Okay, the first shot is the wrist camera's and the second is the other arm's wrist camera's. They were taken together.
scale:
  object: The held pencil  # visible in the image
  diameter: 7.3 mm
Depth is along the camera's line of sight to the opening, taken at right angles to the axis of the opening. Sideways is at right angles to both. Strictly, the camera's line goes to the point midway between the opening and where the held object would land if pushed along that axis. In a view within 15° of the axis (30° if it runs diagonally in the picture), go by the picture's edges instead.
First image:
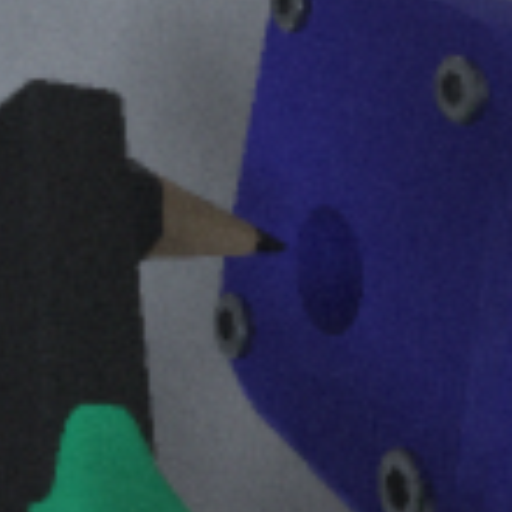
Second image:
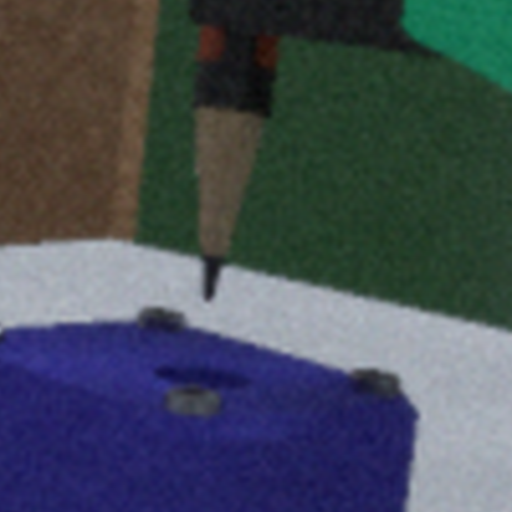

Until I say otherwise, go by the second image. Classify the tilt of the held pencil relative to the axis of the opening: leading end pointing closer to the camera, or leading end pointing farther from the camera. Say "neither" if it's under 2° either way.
closer

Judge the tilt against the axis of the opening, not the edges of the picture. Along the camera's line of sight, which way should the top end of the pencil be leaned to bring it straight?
Toward the camera

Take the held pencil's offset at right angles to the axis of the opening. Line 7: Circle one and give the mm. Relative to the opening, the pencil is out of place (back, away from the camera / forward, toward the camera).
Back, away from the camera, 2 mm
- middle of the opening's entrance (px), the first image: [328, 269]
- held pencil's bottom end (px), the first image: [283, 246]
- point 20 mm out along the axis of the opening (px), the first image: [137, 244]
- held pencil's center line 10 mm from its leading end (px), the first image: [198, 227]
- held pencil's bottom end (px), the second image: [207, 302]
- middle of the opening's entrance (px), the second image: [202, 376]
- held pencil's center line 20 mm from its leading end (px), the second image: [235, 79]
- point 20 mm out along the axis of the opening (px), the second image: [227, 154]
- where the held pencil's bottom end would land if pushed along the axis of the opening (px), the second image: [200, 371]
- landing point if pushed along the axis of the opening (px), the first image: [341, 254]
